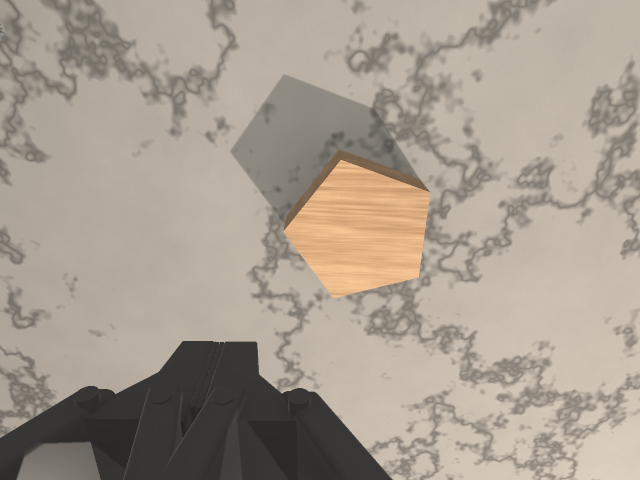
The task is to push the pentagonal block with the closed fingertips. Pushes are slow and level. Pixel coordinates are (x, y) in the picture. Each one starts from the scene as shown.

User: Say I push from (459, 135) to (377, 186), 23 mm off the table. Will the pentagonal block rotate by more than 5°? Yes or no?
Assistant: Yes

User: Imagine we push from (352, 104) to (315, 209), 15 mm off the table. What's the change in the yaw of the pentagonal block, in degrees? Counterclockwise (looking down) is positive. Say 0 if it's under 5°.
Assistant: 32

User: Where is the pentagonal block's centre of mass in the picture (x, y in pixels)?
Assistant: (359, 225)
